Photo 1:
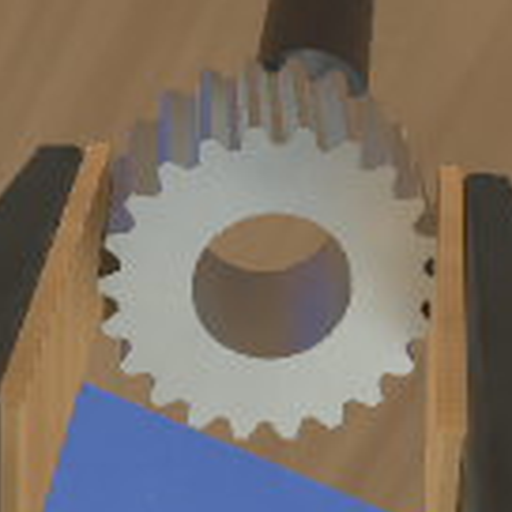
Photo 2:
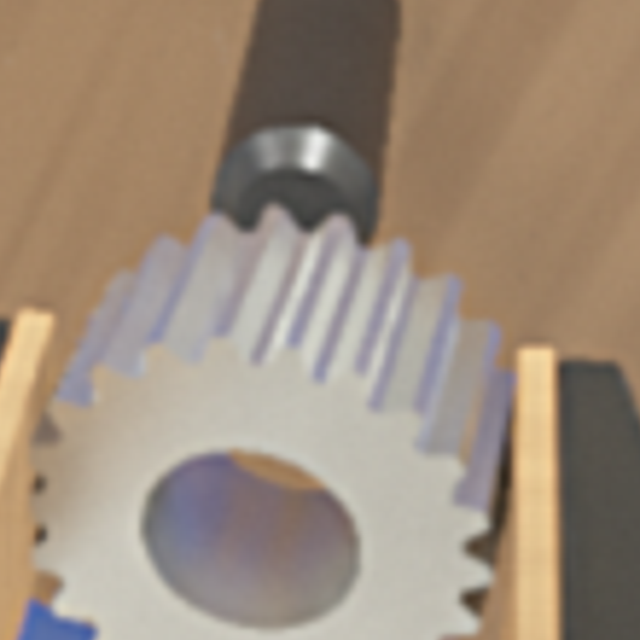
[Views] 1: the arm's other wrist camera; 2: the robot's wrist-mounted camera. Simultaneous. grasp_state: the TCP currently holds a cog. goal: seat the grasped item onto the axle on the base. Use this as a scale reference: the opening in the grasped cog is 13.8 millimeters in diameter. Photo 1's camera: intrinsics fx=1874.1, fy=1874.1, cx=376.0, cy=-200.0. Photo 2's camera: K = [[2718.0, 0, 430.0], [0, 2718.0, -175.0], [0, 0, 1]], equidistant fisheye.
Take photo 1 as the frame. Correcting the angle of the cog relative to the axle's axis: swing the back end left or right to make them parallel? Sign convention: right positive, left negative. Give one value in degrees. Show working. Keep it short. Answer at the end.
Leading end at x=265, y=204
10 mm back along its center line: x=269, y=256
If it were straight, that would be at x=255, y=262
The difference has a component of 13.1 px right
At about 11.39 px/mm, that's 13.1 / 11.39 = 1.2 mm
Its back end leans asin(1.2 / 10) = 7° that way, so its leading end points left
Final answer: -7
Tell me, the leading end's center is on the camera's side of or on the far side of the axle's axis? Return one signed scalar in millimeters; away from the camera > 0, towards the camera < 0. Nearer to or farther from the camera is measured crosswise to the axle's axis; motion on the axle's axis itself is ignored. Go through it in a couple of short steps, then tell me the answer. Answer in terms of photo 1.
Photo 1: leading end at x=265, y=204, axle at x=306, y=112
Photo 2: leading end at x=300, y=404, axle at x=293, y=218
Let g be the gap along the axis, d the offset away from photo 1's camera, and s the offset to the right in photo 1
s ≈ -2.5 mm
In photo 1 it looks 8.9 mm out along the axis: 0.47 g + 0.88 d + 0.01 s = 8.9
In photo 2 it looks 11.9 mm out along the axis: 0.45 g - 0.89 d + 0.02 s = 11.9
Solving: g = 22.7 mm, d = -2.0 mm
Final answer: -2.0
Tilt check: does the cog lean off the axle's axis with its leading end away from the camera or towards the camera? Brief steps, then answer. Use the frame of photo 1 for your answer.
If it were straight, the cog would be seen about 31° from end-on
It's seen about 27° from end-on
Its back end leans 31 - 27 = 4° towards the camera, so its leading end points away from the camera
Final answer: Away
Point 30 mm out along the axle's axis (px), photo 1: x=283, y=269
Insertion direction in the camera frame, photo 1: [0.03, -0.31, 0.95]
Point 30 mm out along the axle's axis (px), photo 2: x=255, y=429
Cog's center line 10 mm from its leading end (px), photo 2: x=268, y=491
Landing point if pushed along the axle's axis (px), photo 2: x=324, y=247
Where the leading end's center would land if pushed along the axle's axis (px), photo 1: x=284, y=92
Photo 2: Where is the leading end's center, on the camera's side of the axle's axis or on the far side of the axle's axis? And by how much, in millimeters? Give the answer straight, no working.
1.9 mm to the far side
